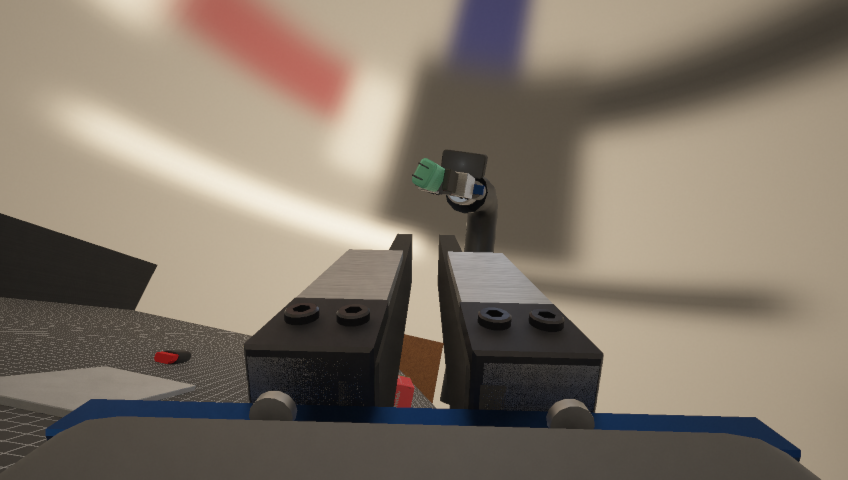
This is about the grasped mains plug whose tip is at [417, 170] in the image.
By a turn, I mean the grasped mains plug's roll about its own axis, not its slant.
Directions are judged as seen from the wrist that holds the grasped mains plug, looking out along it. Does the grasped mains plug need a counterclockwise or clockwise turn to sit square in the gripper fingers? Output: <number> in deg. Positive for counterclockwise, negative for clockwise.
-20
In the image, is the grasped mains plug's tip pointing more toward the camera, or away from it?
toward
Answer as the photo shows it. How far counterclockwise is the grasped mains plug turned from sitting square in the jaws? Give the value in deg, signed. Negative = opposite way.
-20
